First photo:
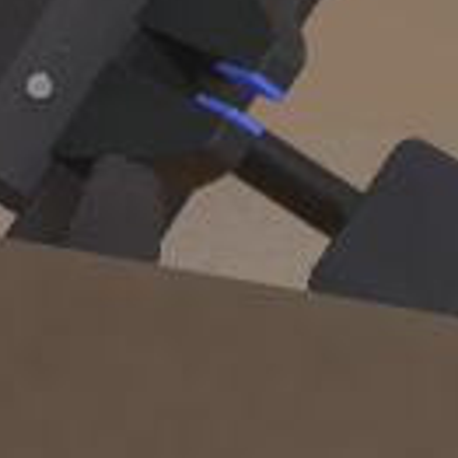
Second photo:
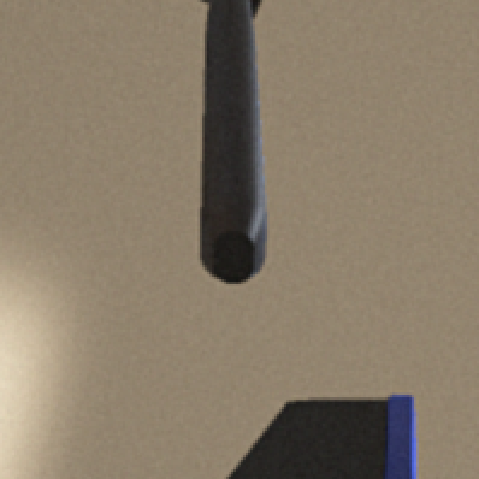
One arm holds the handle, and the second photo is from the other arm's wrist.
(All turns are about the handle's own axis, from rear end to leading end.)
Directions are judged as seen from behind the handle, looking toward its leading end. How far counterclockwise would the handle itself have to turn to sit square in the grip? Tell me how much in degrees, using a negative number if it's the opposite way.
20.6
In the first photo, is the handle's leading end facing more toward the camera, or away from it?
Away
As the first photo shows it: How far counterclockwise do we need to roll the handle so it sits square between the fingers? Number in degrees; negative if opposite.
20.6
